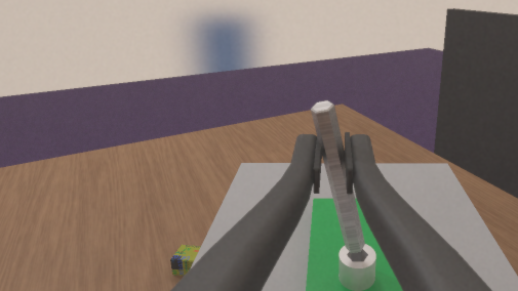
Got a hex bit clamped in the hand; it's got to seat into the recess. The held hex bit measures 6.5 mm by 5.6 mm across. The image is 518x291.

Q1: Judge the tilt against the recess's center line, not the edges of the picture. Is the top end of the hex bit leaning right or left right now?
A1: Left
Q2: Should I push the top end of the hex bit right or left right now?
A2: Right
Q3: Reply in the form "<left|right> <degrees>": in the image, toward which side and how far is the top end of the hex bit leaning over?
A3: left 11
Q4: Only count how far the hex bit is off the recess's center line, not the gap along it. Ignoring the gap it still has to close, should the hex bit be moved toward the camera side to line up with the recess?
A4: No
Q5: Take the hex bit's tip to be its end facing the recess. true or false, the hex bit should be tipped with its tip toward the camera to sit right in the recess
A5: true
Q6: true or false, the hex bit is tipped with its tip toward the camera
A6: false
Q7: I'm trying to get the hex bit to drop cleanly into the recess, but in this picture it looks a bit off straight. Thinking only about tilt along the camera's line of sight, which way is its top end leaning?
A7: Toward the camera
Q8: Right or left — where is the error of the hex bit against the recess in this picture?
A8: Left
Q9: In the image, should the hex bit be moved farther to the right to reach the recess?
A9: Yes
